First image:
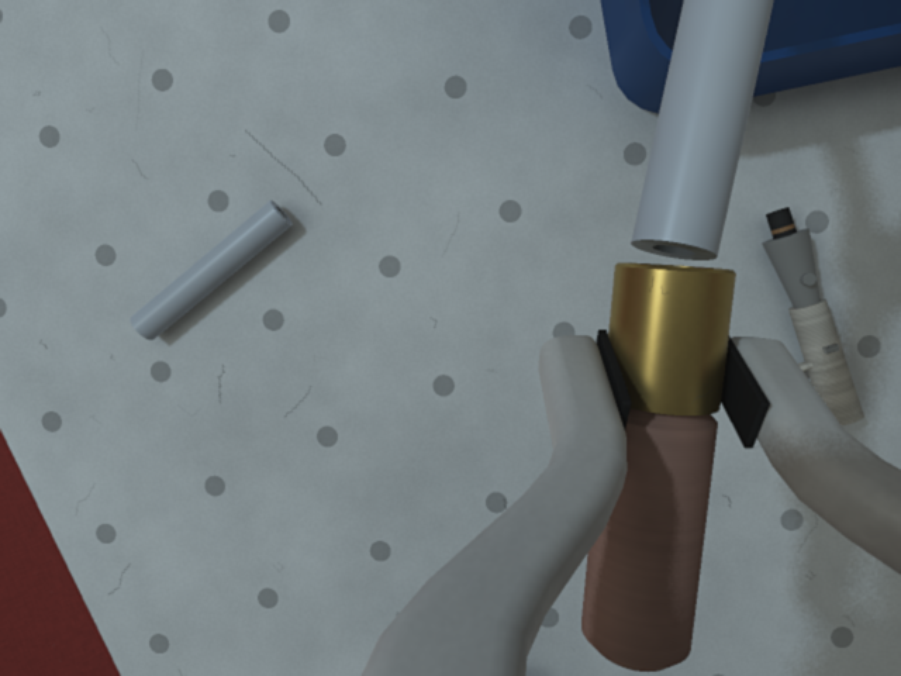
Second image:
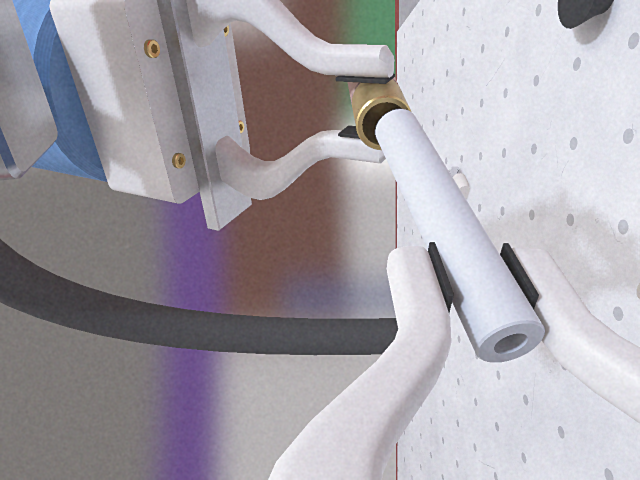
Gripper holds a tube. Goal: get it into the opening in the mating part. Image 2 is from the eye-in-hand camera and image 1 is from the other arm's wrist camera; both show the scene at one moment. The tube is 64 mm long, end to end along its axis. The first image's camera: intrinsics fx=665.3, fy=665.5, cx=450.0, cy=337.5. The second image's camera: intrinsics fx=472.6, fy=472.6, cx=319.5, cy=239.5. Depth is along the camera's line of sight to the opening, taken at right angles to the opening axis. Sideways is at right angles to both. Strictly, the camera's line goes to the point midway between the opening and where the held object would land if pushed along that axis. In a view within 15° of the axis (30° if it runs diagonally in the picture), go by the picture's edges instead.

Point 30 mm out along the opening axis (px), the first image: (701, 12)
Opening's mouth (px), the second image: (384, 124)
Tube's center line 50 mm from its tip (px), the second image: (474, 276)

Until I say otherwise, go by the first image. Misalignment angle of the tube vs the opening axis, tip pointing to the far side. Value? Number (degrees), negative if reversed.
-11

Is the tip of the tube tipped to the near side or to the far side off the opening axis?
Near side
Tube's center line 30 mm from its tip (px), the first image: (723, 22)
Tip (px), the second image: (396, 128)
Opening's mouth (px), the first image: (674, 266)
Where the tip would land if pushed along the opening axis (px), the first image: (671, 265)
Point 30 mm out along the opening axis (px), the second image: (402, 179)

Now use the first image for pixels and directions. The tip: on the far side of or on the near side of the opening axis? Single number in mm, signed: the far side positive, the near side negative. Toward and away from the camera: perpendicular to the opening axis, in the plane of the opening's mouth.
+2.8

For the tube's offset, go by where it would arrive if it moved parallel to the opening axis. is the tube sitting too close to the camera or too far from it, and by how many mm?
too far from the camera, 2.8 mm

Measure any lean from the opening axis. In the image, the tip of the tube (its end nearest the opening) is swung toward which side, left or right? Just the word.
left
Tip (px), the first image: (673, 250)
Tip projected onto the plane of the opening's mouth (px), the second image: (395, 126)

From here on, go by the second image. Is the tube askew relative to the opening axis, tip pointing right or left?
Left

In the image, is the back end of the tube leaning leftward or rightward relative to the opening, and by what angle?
Rightward, 4°
